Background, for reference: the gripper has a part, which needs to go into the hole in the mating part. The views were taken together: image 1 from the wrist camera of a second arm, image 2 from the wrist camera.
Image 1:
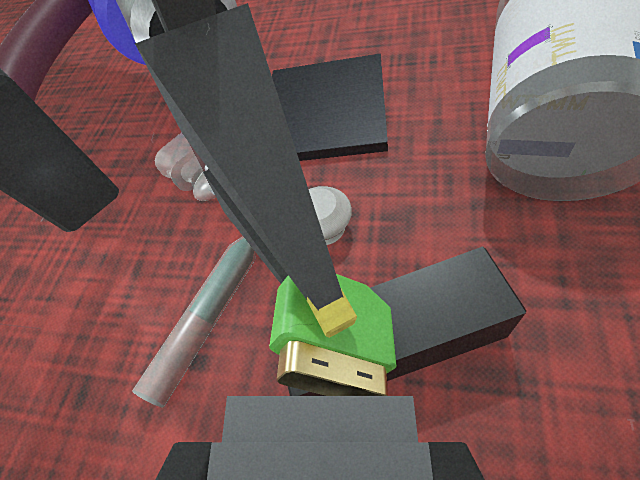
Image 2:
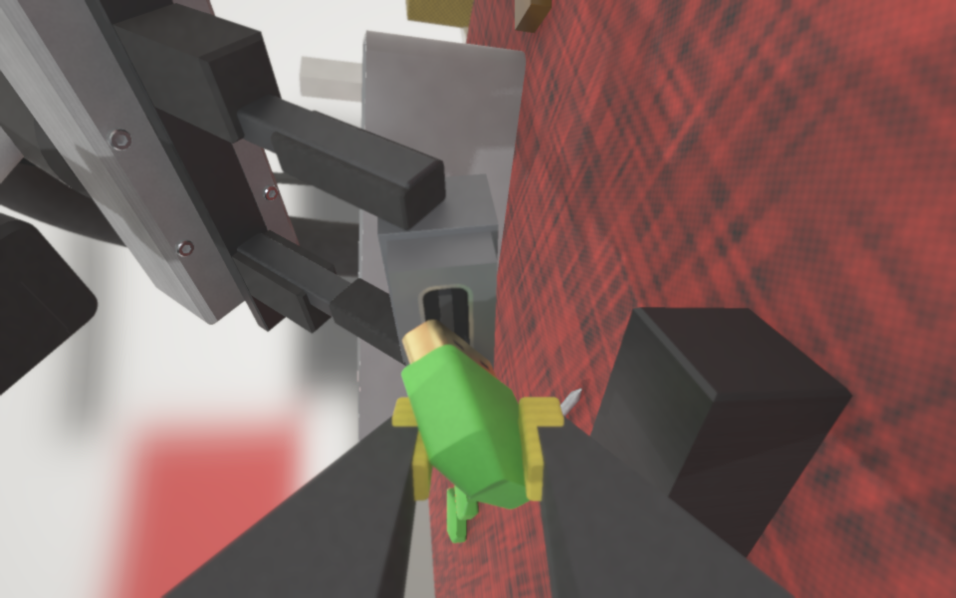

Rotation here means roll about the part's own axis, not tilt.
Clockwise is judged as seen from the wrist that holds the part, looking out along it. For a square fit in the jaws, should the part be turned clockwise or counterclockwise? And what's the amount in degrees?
clockwise, 27.5°
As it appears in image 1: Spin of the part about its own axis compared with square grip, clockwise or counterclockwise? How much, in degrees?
clockwise, 27.5°
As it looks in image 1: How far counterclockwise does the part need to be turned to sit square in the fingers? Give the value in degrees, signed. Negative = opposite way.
27.5
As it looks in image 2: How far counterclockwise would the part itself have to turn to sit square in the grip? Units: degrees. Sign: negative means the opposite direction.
-27.5
